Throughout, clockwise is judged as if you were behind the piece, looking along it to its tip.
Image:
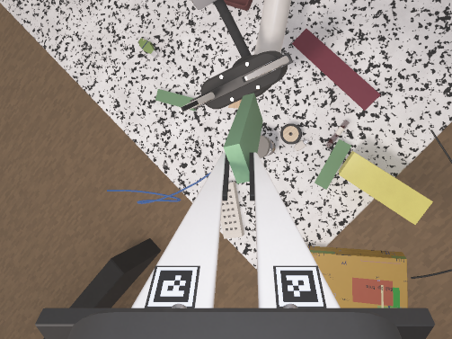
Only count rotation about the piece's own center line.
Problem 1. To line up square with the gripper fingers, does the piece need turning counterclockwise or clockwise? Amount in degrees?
Clockwise, 17.9°

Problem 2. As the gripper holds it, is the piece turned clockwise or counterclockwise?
Counterclockwise
